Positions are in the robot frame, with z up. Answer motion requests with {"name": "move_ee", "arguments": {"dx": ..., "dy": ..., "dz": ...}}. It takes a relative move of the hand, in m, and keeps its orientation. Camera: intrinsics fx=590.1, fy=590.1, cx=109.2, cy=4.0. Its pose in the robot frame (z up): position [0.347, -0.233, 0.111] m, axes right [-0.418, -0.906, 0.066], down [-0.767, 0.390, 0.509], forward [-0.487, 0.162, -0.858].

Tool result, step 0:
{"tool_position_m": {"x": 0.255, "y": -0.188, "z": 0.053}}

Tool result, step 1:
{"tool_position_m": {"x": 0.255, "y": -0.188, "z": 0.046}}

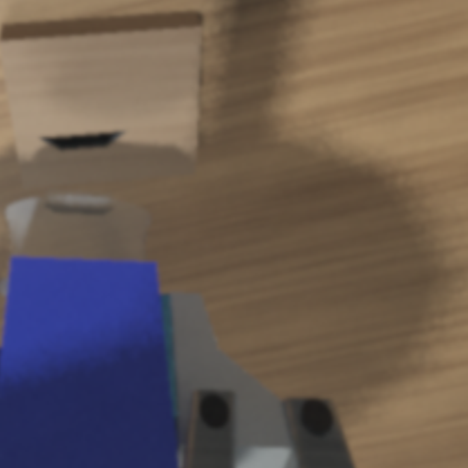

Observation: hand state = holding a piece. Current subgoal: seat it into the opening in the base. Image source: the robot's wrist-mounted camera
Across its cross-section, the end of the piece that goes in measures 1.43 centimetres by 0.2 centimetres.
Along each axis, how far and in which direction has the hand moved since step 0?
{"x": 0.000, "y": 0.000, "z": -0.007}

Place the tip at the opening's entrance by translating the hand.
{"name": "move_ee", "arguments": {"dx": 0.001, "dy": -0.002, "dz": -0.014}}
